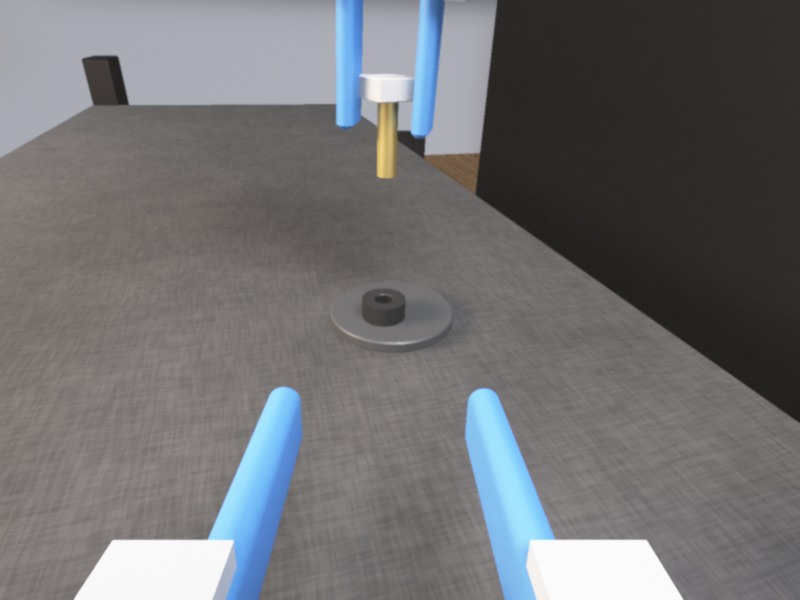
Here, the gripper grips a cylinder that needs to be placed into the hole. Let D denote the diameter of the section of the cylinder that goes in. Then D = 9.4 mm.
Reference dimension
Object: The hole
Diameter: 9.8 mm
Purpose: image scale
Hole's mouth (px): (383, 298)
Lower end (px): (386, 175)
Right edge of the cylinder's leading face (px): (396, 175)
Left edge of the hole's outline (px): (375, 298)
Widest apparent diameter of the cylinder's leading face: 19 px
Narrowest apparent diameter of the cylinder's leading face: 5 px
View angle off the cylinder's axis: 75°
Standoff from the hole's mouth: 68.0 mm
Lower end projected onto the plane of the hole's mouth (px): (384, 298)
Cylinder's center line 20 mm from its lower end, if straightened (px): (387, 132)

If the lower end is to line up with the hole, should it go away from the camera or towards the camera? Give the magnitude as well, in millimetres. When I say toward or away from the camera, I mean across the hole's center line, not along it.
0.0 mm

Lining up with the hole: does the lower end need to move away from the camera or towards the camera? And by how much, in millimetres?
0.0 mm
